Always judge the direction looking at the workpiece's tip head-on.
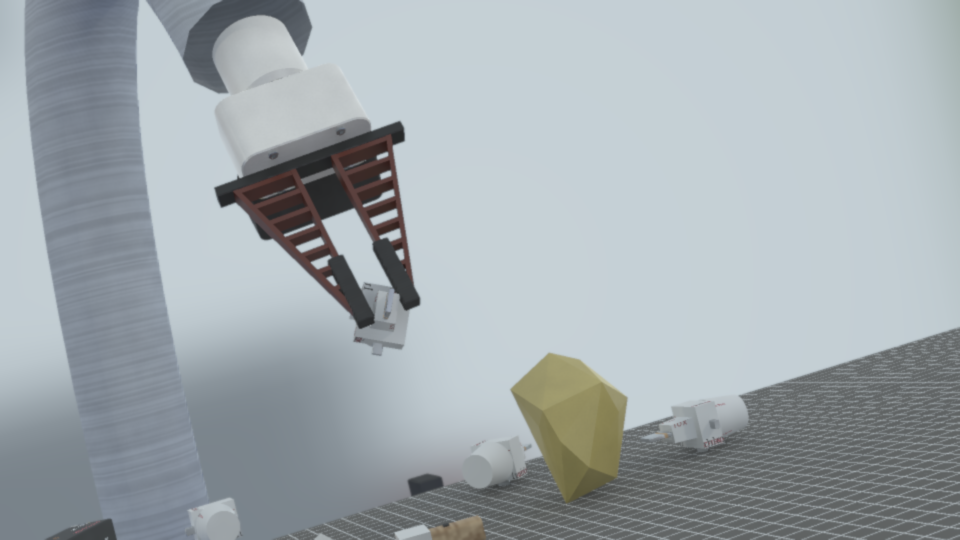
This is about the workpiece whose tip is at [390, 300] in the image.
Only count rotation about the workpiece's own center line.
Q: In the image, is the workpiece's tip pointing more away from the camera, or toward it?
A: Toward

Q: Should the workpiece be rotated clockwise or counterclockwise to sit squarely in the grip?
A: Counterclockwise
